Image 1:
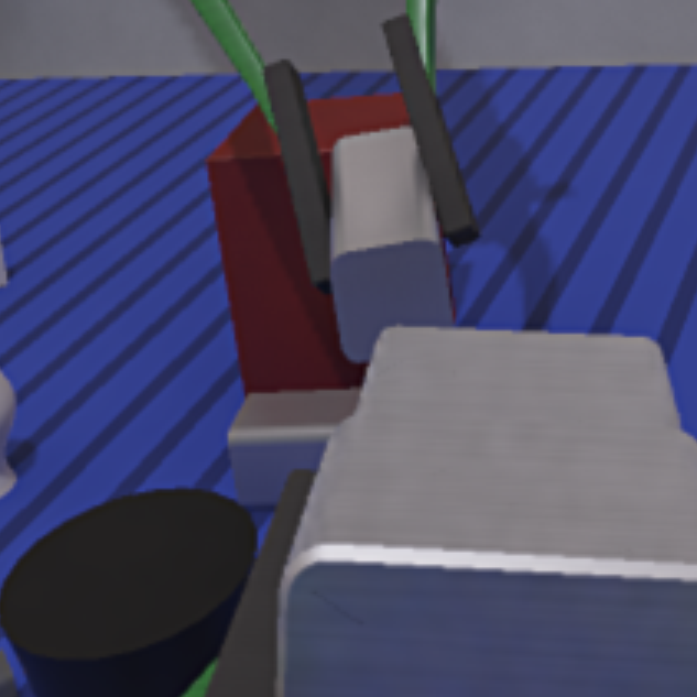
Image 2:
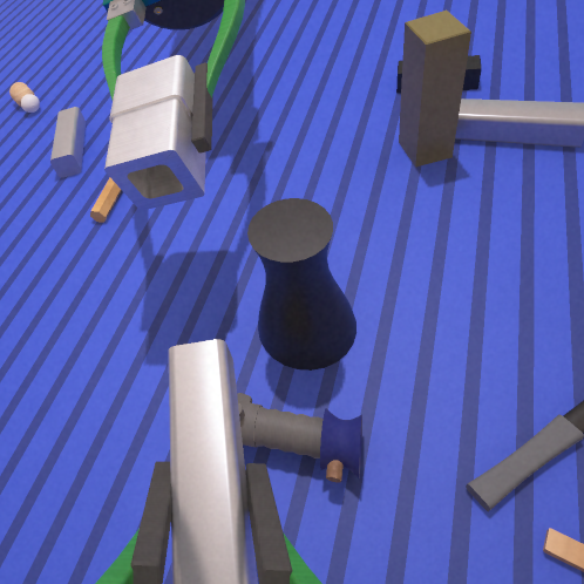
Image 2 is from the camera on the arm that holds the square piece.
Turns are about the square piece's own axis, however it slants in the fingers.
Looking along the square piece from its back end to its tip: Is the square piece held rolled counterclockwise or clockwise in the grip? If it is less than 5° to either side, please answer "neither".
counterclockwise

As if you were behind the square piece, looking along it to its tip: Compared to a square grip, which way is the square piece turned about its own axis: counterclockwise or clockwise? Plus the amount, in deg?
12° counterclockwise

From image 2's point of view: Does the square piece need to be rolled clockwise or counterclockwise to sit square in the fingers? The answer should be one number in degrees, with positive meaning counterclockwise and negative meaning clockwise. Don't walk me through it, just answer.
-12
